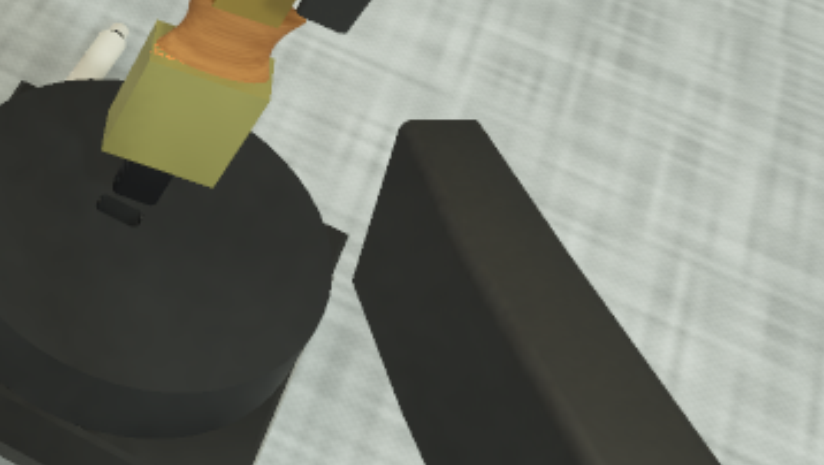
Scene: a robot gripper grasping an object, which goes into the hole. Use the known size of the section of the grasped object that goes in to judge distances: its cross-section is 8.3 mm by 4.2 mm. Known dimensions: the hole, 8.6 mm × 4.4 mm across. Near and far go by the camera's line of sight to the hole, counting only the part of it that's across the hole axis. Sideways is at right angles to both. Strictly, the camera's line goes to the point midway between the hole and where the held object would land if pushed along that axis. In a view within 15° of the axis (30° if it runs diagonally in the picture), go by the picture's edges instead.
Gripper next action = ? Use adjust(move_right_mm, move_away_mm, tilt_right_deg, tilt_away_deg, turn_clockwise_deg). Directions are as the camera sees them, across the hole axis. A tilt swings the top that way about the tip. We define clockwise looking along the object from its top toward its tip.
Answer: adjust(-1.2, 2.9, -5, 0, 14)
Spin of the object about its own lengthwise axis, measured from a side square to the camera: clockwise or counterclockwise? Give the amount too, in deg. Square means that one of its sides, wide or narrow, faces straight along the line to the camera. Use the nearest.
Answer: 15.1 deg counterclockwise
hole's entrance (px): [119, 210]
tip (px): [134, 191]
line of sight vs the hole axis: 41.2 deg
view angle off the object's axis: 42.0 deg
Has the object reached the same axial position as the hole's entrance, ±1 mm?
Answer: no
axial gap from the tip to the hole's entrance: 10 mm
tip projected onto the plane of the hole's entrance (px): [120, 224]
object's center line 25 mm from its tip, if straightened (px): [174, 98]
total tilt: 4.8 deg
